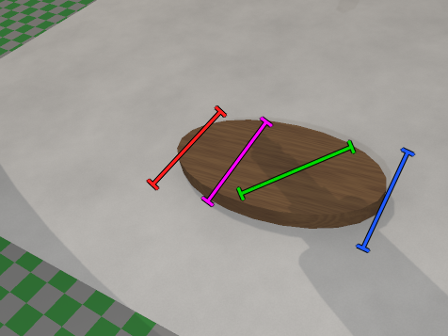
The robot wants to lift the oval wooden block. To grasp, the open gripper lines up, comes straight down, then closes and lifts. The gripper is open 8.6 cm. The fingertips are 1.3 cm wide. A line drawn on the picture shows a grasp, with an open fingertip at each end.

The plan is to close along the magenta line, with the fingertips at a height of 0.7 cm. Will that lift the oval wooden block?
Yes.
